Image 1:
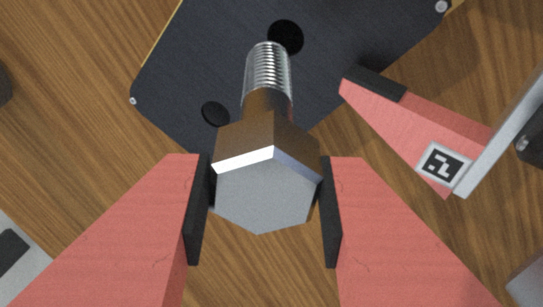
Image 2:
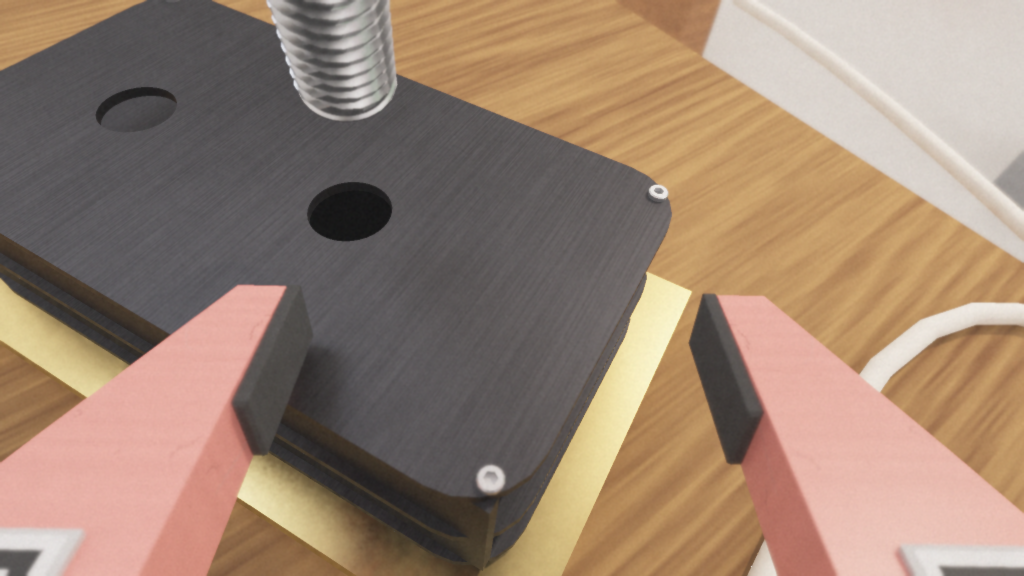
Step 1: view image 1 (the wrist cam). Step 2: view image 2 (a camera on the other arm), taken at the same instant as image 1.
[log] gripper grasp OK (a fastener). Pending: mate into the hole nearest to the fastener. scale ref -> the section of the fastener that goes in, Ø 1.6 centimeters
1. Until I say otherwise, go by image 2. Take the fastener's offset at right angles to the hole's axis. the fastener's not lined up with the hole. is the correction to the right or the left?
to the left
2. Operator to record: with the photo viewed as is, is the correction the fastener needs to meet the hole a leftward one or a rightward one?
Leftward
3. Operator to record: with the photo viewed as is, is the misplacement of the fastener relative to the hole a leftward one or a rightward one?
Rightward
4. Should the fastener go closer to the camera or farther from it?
Farther
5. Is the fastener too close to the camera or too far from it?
Too close
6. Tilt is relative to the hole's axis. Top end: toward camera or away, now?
toward
